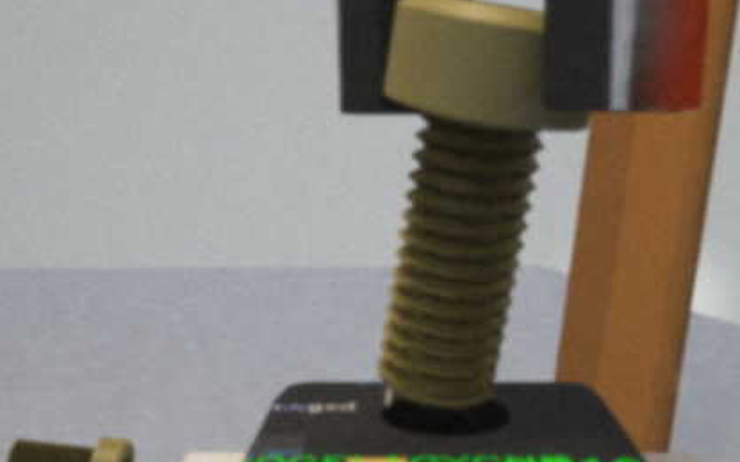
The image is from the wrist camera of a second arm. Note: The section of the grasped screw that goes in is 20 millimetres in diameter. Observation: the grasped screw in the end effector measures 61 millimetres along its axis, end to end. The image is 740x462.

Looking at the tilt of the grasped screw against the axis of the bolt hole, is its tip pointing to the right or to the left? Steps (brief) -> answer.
Tip at (434, 381)
50 mm back along its center line: (490, 79)
If it were straight, that would be at (435, 73)
The difference has a component of 54.3 px to the right
At about 6.5 px/mm, that's 54.3 / 6.5 = 8.4 mm
Its back end leans asin(8.4 / 50) = 10° that way, so its tip points to the left
Answer: Left
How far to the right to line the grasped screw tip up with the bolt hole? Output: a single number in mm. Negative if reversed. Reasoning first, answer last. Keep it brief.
Tip at (434, 381), bolt hole at (446, 413)
Gap along the axis ≈ 4.8 mm
Pushed straight in, it lands at (434, 409)
Its miss has a component of 11.6 px to the left
Scale that way ≈ 6.1 px/mm
Offset = 11.6 / 6.1 = 1.9 mm
Answer: 1.9
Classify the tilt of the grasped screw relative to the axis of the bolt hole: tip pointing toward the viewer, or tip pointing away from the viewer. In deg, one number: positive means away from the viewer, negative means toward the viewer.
10
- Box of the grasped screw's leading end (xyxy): [380, 356, 488, 408]
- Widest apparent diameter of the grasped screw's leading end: 110 px
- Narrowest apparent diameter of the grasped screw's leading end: 48 px
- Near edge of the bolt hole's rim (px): (446, 436)
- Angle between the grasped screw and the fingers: 14°
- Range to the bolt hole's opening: 14.6 cm
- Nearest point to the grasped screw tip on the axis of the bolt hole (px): (446, 384)
